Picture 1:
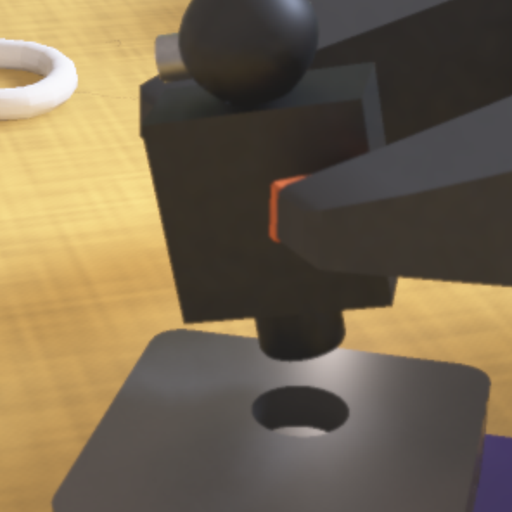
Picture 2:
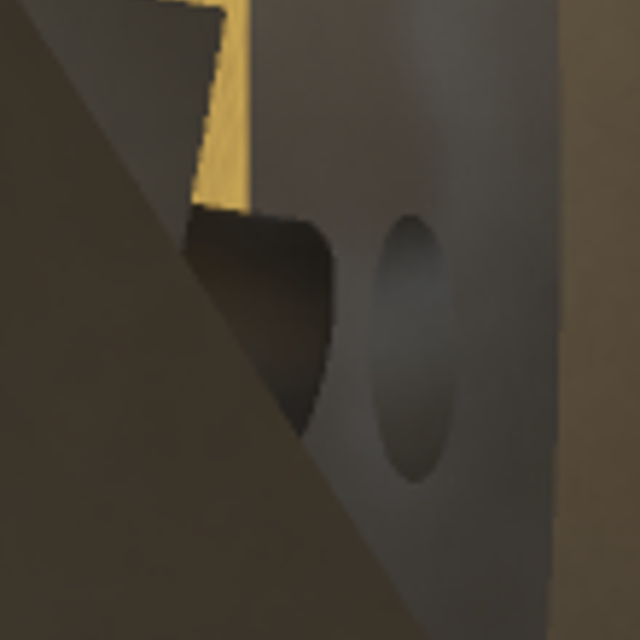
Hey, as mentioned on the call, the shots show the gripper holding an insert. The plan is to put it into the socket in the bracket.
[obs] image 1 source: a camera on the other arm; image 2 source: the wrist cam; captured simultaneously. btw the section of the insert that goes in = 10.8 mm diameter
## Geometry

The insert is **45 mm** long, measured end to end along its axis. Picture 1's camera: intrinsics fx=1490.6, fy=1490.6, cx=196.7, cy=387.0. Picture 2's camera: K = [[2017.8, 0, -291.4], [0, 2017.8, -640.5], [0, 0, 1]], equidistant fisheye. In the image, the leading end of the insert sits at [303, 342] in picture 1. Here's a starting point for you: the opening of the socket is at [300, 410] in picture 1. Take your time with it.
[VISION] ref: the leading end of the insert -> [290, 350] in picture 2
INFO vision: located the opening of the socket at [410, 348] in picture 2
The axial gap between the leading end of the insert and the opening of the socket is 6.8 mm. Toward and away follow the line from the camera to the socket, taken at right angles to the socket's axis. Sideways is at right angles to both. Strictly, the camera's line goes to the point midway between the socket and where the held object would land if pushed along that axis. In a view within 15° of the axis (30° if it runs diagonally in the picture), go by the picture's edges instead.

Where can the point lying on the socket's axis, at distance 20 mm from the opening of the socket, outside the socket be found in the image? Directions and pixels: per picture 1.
[305, 262]
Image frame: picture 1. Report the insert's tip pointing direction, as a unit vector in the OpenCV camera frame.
[0.19, 0.87, 0.45]
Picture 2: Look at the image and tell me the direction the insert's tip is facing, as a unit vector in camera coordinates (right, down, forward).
[0.97, 0.21, -0.09]
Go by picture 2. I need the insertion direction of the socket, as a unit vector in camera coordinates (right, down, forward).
[1.00, 0.03, -0.02]
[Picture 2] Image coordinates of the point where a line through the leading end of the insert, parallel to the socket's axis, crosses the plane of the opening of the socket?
[448, 339]
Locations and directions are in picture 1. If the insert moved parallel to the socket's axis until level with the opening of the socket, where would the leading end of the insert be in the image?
[301, 389]
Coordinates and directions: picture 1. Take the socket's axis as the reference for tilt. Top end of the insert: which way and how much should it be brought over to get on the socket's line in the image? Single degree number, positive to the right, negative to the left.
11°
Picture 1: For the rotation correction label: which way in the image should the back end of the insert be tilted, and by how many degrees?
Right, 11°
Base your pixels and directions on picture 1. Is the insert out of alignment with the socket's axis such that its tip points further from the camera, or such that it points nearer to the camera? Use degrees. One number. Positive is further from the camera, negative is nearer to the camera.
-2
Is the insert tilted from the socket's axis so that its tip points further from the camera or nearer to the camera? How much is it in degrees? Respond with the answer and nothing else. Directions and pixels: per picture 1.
Nearer, 2°
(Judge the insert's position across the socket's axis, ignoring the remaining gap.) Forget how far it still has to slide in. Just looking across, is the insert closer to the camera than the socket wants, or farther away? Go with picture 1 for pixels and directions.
farther away
